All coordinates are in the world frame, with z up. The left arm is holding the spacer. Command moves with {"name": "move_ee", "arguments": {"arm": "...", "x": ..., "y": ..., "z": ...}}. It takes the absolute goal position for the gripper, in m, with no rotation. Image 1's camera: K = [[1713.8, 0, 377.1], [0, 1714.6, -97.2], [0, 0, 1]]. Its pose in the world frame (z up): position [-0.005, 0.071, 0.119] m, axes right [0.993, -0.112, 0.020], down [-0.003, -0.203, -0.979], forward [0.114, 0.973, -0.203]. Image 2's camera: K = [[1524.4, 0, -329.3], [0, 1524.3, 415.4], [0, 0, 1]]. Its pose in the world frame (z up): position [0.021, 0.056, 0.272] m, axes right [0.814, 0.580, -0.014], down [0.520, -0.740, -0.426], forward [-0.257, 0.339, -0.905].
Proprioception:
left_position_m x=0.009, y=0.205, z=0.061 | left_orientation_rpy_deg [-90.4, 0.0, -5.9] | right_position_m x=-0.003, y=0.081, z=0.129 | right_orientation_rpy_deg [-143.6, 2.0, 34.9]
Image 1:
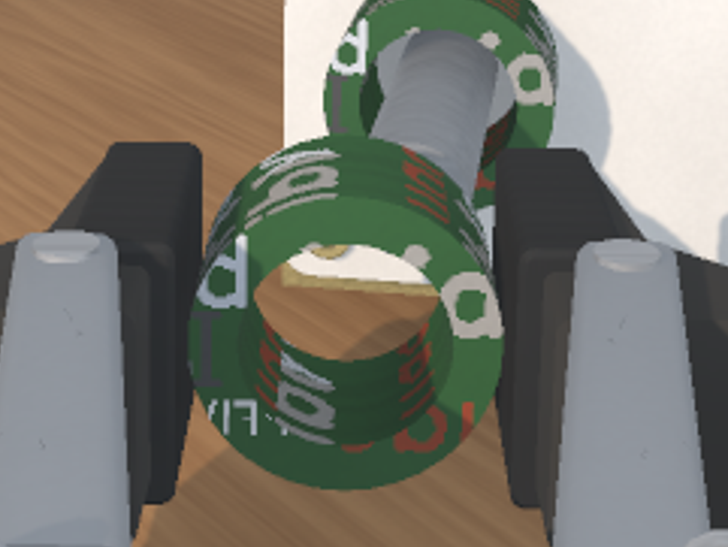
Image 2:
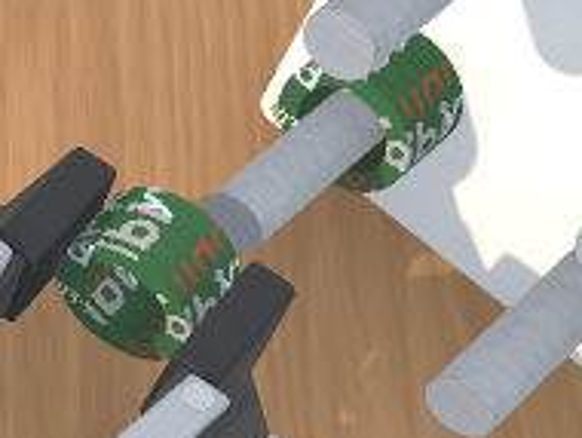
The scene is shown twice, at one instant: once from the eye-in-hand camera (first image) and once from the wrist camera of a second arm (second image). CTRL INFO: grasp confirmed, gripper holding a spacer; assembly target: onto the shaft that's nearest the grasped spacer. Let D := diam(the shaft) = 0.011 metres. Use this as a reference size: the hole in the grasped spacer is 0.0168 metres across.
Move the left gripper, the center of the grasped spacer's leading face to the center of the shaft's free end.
{"name": "move_ee", "arguments": {"arm": "left", "x": 0.015, "y": 0.212, "z": 0.064}}
